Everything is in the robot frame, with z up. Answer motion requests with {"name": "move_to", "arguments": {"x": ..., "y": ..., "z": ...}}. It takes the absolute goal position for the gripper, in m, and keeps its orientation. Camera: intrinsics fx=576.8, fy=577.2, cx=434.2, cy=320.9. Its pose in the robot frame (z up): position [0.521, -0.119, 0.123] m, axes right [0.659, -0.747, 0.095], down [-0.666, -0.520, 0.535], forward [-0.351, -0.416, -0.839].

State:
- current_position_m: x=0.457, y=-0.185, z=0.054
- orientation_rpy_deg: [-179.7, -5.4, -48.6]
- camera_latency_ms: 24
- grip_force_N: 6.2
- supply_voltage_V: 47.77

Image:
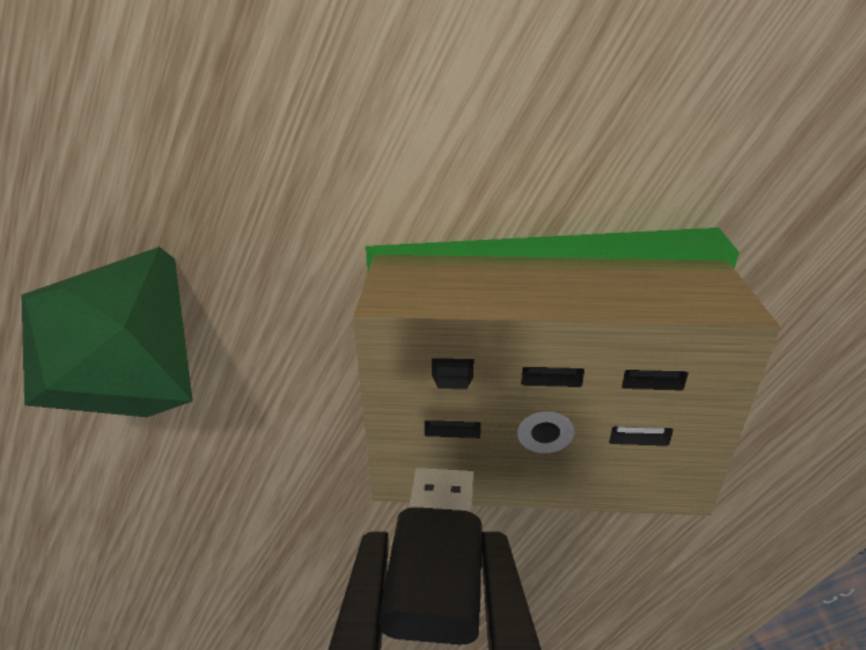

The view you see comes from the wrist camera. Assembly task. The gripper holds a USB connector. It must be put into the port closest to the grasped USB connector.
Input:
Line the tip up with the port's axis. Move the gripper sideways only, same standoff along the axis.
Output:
{"name": "move_to", "arguments": {"x": 0.461, "y": -0.183, "z": 0.054}}

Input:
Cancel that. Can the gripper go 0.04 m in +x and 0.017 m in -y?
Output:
{"name": "move_to", "arguments": {"x": 0.497, "y": -0.202, "z": 0.054}}
